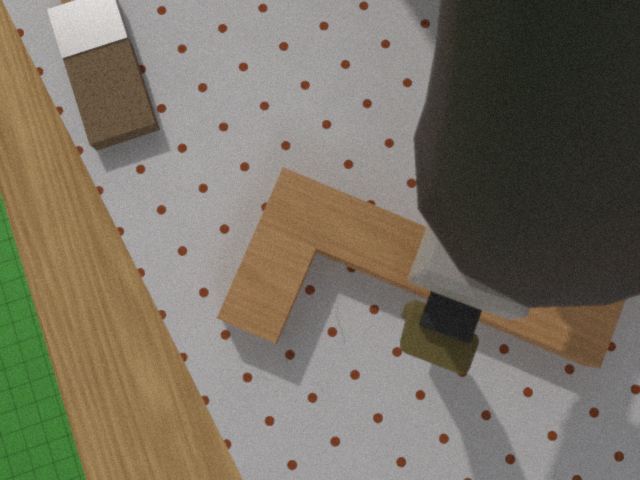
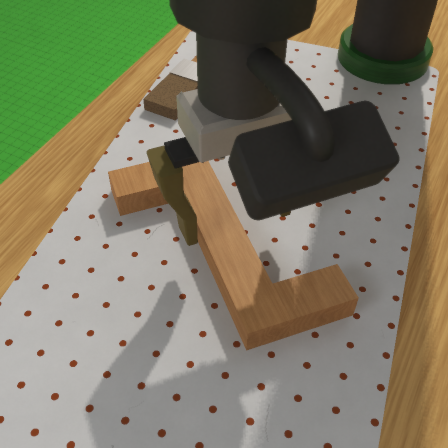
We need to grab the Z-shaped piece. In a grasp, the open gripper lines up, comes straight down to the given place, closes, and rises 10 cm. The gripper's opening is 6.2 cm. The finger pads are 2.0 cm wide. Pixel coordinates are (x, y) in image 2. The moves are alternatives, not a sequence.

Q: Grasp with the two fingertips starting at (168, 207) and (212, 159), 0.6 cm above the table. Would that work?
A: Yes.

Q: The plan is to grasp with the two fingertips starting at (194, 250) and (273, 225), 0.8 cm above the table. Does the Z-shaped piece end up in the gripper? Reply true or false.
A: true

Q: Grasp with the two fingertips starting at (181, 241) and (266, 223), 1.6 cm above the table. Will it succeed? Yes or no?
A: Yes

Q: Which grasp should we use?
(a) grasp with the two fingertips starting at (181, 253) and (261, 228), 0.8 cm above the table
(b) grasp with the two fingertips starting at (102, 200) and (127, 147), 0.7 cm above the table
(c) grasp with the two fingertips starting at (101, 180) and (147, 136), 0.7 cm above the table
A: (a)

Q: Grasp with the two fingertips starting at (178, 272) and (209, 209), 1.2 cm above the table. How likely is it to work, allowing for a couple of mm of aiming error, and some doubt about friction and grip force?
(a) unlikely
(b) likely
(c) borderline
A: a

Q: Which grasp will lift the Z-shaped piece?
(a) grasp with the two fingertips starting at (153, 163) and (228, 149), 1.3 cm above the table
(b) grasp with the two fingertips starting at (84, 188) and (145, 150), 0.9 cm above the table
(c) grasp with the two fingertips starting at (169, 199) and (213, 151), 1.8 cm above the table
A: (c)
